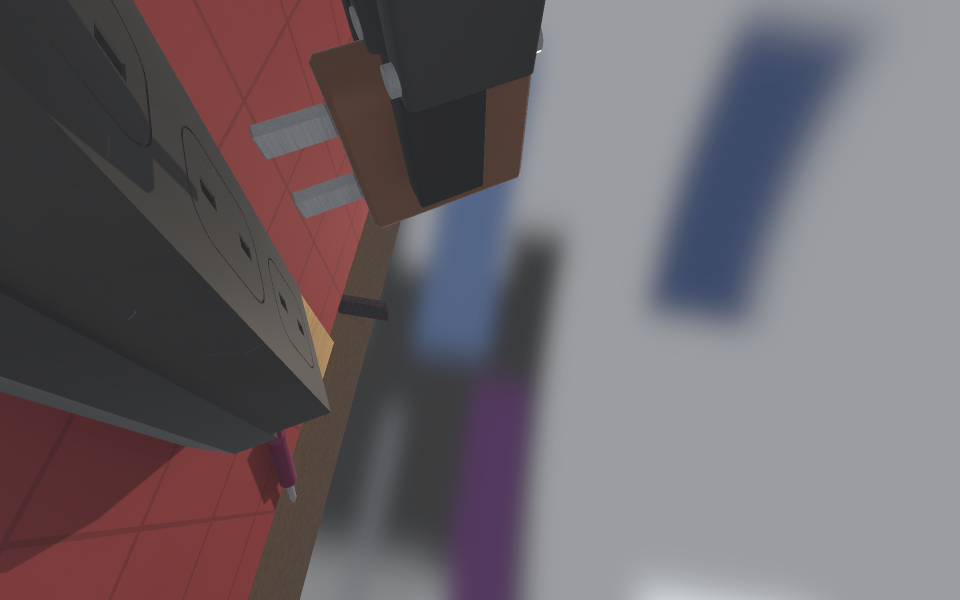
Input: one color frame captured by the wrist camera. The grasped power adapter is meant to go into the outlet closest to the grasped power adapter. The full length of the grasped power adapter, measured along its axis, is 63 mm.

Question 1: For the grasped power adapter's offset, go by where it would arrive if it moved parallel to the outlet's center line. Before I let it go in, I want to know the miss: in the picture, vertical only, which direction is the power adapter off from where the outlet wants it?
Up
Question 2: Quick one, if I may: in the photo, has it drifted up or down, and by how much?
Up, 7.7 mm
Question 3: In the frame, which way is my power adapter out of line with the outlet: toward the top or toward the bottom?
top
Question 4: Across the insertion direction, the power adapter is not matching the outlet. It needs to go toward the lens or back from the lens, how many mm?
Back from the lens, 7.7 mm.
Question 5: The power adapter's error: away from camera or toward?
Toward the camera.
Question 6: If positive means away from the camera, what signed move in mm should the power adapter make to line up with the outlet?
+7.7 mm
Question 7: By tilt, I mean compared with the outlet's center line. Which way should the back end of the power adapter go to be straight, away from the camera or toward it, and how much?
Away from the camera, 3 degrees.
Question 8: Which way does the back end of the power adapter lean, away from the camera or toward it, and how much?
Toward the camera, 3 degrees.
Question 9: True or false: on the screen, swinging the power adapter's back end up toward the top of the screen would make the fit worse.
True
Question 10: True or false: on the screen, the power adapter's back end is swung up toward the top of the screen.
True
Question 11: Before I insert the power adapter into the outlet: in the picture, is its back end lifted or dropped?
Lifted
